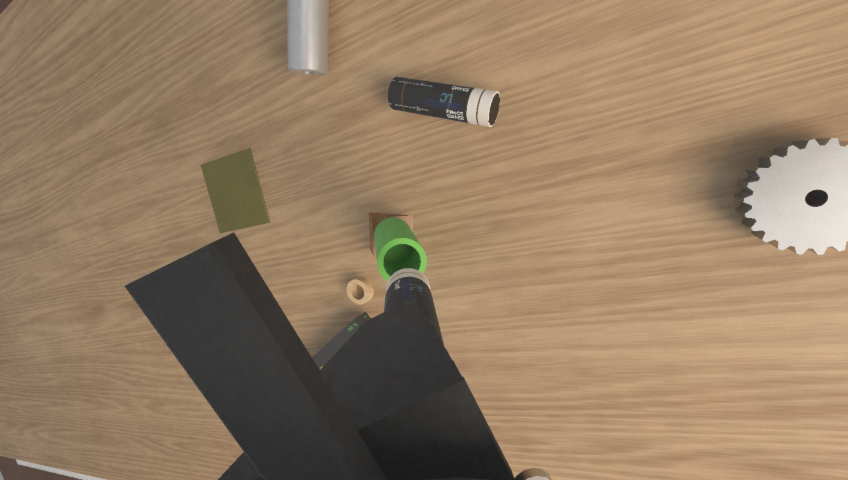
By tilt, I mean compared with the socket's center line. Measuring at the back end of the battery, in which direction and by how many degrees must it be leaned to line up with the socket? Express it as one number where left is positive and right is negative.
-4°
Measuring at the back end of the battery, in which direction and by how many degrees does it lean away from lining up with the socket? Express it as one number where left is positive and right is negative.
+4°
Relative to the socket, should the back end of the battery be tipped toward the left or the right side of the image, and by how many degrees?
Toward the right side, 4 degrees
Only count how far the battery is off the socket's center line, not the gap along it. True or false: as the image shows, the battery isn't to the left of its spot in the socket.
False
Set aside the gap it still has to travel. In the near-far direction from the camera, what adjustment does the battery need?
Move it nearer the camera.
